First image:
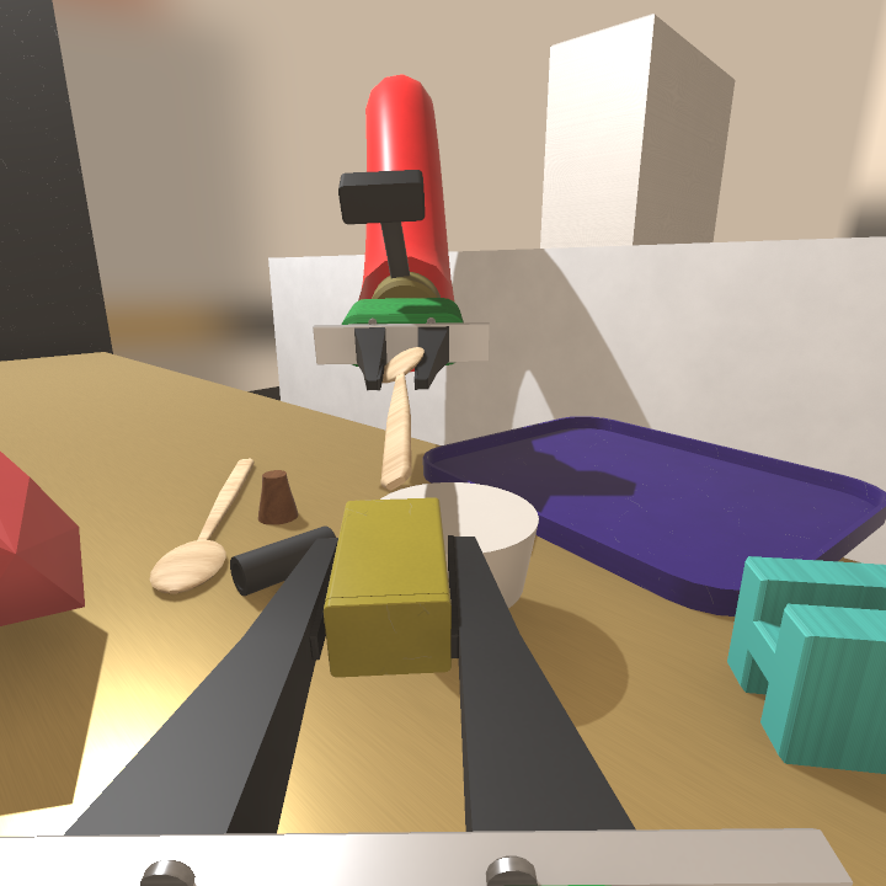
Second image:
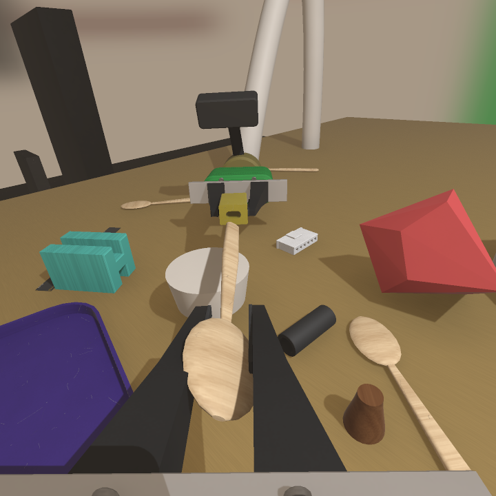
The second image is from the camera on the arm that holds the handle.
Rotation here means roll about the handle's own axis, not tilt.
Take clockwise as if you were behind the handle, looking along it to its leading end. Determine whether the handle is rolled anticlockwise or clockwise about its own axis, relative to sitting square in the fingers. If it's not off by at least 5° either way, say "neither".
clockwise
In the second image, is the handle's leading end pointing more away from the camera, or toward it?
away
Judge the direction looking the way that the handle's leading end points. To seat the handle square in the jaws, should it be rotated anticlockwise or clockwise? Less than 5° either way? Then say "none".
anticlockwise
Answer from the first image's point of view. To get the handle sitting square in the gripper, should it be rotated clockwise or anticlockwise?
clockwise
